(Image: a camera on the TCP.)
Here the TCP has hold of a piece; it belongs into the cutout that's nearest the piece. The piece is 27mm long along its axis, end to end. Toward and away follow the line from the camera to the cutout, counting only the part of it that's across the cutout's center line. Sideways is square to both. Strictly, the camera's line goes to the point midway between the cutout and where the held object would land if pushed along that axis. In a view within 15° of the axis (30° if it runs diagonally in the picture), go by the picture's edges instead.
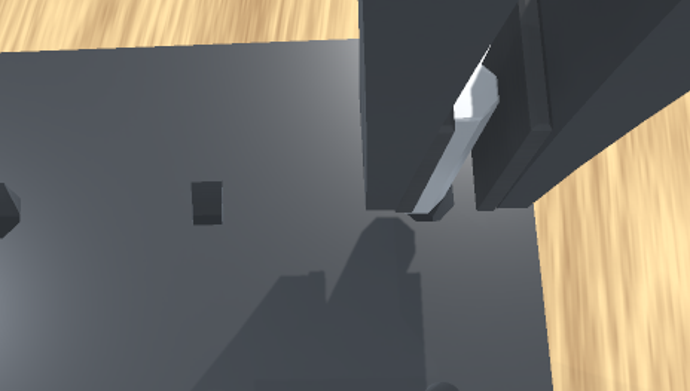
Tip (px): (414, 188)
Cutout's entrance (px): (425, 195)
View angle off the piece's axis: 25.1°

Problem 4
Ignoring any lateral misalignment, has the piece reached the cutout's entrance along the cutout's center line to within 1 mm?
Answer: No
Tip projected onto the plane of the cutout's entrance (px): (405, 207)

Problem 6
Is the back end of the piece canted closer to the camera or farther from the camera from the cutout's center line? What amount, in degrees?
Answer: Farther, 1.4°

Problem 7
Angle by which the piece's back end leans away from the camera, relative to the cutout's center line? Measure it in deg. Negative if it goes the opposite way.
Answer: 1.4

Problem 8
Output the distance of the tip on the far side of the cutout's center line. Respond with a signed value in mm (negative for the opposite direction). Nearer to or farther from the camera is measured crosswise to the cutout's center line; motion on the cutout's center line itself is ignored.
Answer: -2.9

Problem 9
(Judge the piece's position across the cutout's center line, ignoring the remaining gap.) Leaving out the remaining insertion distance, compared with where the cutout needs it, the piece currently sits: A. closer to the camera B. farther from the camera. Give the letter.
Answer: A

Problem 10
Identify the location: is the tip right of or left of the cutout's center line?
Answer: Left

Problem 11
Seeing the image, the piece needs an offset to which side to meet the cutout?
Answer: The right
